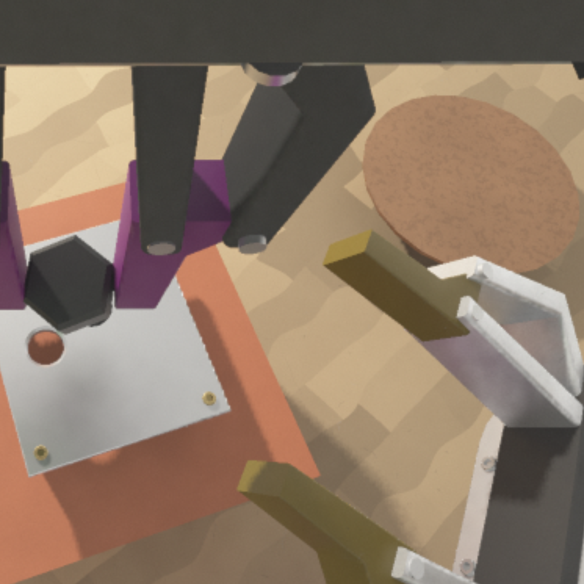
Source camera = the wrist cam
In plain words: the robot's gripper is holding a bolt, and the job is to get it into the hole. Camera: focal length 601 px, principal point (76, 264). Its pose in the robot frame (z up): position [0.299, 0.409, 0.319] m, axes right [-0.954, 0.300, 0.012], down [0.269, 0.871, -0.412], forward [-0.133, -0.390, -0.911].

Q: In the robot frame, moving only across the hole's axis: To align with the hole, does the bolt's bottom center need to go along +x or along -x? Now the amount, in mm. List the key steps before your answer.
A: Move right ≈ -14.4 mm, along [-0.96, 0.28, 0.00]
Move to the far side ≈ -1.4 mm, along [-0.28, -0.96, 0.00]
x: -14.4 × -0.96 + -1.4 × -0.28 = 14.2 mm
So: 14.2 mm +x
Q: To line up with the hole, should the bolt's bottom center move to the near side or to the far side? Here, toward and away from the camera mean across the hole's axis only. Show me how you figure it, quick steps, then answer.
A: Bottom at (92, 306), hole at (45, 346)
Gap along the axis ≈ 33.6 mm
Pushed straight in, it lands at (88, 341)
Its miss has a component of 4.0 px to the far side
Scale that way ≈ 2.9 px/mm
Offset = 4.0 / 2.9 = 1.4 mm
So: near side
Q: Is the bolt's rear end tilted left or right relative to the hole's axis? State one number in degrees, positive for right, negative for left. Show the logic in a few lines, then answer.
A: Bottom at (92, 306)
30 mm back along its center line: (74, 289)
If it were straight, that would be at (96, 262)
The difference has a component of 22.3 px left
At about 4.24 px/mm, that's 22.3 / 4.24 = 5.3 mm
Its rear end leans asin(5.3 / 30) = 10° that way, so its bottom points right
So: -10
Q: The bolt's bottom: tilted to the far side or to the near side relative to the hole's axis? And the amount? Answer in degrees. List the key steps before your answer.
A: Bottom at (92, 306)
30 mm back along its center line: (74, 289)
If it were straight, that would be at (96, 262)
The difference has a component of 25.1 px to the near side
At about 3.9 px/mm, that's 25.1 / 3.9 = 6.4 mm
Its rear end leans asin(6.4 / 30) = 12° that way, so its bottom points to the far side
So: 12 degrees to the far side
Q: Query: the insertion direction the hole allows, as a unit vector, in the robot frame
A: [0.00, 0.00, -1.00]
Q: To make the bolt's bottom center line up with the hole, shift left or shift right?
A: left
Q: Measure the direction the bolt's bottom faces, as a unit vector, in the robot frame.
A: [-0.23, -0.16, -0.96]
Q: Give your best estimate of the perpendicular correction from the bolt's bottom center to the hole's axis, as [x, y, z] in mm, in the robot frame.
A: [14.2, -2.8, 0.0]
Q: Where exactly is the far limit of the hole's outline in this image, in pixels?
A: (45, 328)
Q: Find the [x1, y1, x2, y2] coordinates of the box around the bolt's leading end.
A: [72, 286, 112, 326]
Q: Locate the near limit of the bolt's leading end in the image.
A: (93, 326)
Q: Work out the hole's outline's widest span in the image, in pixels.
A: 37
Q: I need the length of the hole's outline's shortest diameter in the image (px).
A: 35
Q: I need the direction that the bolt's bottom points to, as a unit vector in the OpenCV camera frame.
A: [0.16, 0.20, 0.97]
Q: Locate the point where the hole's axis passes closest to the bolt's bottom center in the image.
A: (41, 311)
